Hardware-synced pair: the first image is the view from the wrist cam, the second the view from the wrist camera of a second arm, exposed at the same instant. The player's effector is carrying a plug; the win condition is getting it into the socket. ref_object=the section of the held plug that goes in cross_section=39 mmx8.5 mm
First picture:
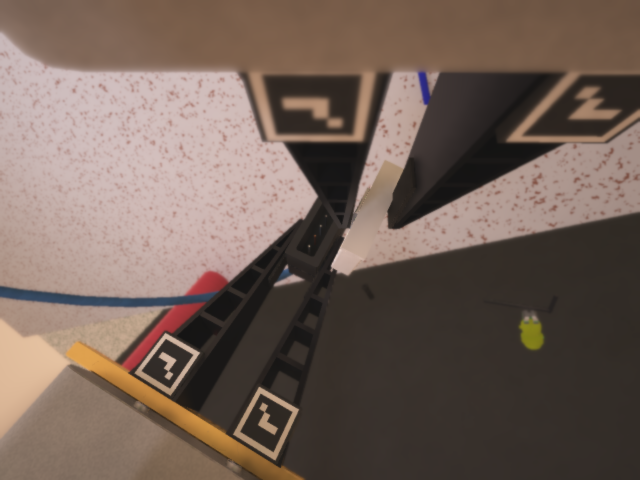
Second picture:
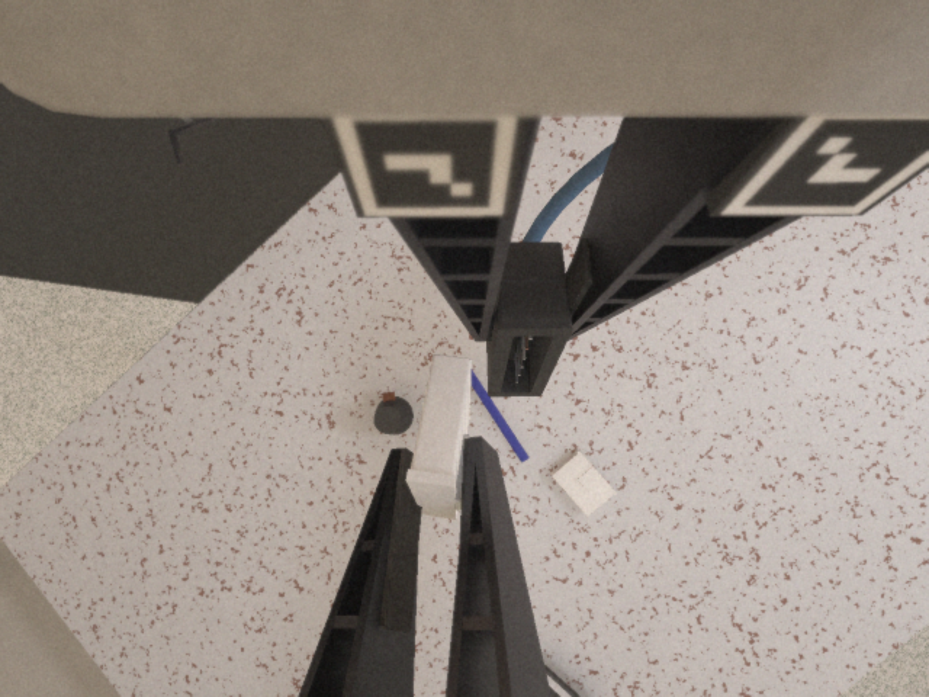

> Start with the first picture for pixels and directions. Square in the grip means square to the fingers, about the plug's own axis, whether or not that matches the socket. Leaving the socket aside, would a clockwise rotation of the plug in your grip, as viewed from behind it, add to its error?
Yes

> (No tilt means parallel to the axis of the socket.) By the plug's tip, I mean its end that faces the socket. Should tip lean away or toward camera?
toward

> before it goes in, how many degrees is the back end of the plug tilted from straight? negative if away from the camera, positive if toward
+6°

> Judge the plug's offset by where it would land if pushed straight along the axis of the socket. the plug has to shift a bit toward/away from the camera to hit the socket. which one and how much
away, 9.0 mm

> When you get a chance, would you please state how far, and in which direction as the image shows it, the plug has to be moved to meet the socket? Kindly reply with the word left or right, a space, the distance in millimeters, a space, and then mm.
left 16.5 mm

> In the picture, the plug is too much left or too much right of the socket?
Too much right

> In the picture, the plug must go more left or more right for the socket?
More left

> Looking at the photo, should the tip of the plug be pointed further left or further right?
It should be pointed further right.
